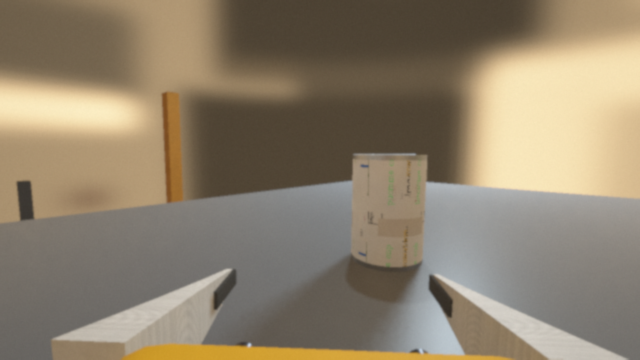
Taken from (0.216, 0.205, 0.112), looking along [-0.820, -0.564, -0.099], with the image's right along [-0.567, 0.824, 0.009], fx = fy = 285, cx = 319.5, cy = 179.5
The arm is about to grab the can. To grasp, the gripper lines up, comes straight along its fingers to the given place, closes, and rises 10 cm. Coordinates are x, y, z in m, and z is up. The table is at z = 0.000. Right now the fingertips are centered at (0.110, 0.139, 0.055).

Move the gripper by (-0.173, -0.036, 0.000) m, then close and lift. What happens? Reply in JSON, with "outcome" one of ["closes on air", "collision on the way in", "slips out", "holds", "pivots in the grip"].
{"outcome": "holds"}

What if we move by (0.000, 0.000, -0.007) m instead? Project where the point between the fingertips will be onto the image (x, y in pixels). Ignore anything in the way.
(330, 294)
